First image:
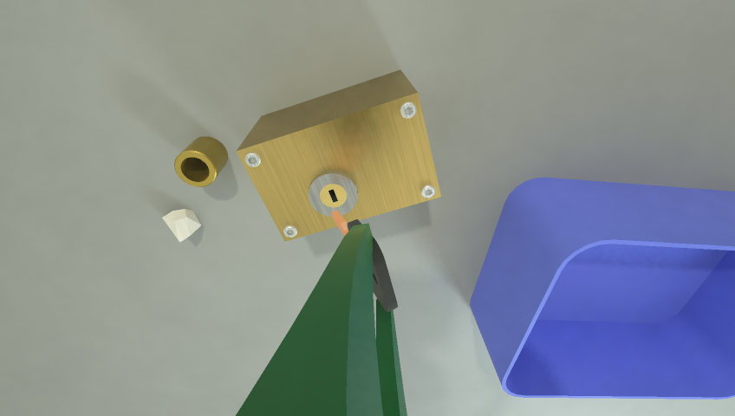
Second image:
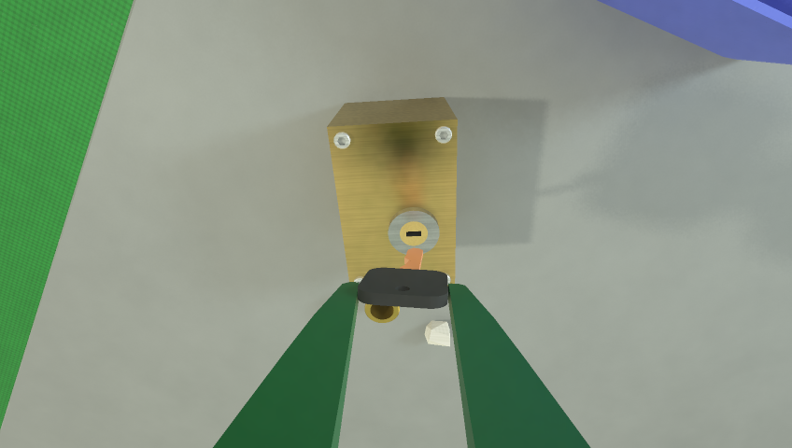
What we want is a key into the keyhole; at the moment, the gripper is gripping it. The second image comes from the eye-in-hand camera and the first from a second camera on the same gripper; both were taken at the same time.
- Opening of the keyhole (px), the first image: [333, 195]
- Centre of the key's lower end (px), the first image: [334, 213]
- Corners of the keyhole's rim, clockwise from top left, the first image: [328, 190], [333, 189], [338, 200], [333, 202]
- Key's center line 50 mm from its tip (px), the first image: [377, 272]
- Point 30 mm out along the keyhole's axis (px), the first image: [330, 233]
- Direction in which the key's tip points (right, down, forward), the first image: [-0.33, -0.33, 0.88]
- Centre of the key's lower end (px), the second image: [415, 250]
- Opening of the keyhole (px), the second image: [413, 233]
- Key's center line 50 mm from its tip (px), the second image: [403, 291]
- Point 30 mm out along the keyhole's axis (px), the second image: [416, 273]
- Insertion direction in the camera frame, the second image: [0.01, -0.46, 0.89]
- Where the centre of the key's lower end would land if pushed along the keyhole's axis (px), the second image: [414, 231]
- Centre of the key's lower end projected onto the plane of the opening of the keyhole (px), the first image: [335, 195]
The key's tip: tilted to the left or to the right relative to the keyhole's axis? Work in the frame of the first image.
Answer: Left
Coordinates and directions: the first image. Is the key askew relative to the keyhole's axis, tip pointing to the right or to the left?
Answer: Left
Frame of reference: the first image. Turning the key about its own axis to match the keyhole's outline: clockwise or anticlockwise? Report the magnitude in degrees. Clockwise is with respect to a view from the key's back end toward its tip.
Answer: Anticlockwise, 4°
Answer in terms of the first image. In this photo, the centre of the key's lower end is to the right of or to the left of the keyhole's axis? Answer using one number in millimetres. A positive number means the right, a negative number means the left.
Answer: 1.0
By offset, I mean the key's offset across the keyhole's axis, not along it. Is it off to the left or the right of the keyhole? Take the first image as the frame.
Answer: right
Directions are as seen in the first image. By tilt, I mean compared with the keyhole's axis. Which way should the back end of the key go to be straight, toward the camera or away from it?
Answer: Away from the camera, by 12°.
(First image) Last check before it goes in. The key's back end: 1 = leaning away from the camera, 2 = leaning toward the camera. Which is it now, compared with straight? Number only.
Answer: 2
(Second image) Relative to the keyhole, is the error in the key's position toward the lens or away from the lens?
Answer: Toward the lens
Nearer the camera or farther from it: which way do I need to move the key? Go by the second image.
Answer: Farther from it.
